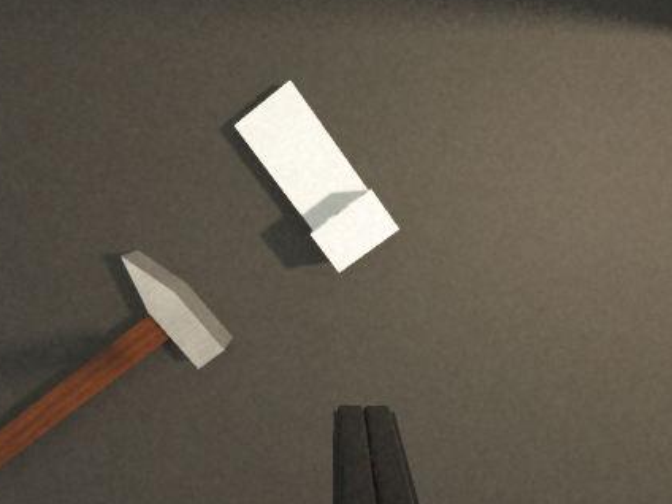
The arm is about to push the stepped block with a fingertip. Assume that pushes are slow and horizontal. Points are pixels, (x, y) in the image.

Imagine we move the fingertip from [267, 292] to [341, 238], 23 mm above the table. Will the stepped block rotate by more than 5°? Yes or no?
Yes
